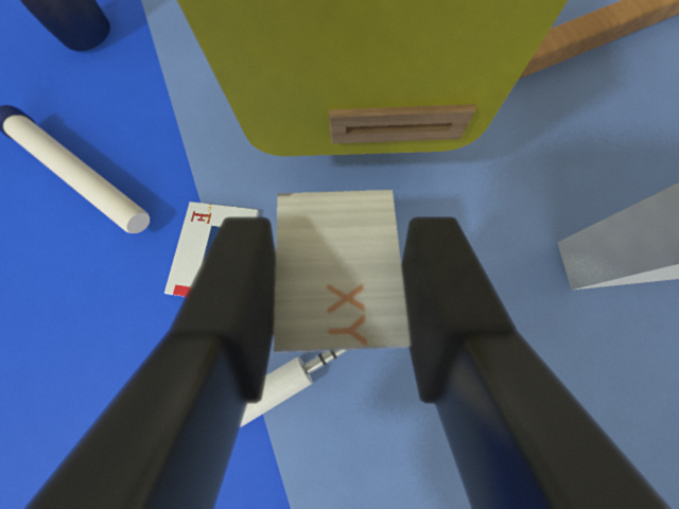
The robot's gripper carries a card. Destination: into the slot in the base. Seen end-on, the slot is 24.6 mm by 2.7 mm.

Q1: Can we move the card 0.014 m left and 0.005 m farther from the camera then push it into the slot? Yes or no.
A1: No. That move goes the wrong way. Swing the card's rear end 3° left and 5° farther from the camera, pivoting on its leading end. Turn it 3° counterclockwise, as seen from its rear end. Shift the card 0.014 m right and 0.005 m farther from the camera. Then push it straight in.
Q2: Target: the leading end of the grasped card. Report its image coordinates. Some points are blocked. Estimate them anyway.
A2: x=335, y=193
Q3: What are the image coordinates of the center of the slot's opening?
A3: x=398, y=128
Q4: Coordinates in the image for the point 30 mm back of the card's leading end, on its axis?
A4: x=341, y=338
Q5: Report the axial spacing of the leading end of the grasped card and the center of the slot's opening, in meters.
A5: 0.018 m
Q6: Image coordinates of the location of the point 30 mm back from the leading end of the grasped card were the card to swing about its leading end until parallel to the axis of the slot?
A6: x=335, y=339
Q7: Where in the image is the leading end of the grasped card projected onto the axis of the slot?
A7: x=402, y=199
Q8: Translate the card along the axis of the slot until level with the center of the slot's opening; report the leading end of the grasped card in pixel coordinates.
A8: x=334, y=120
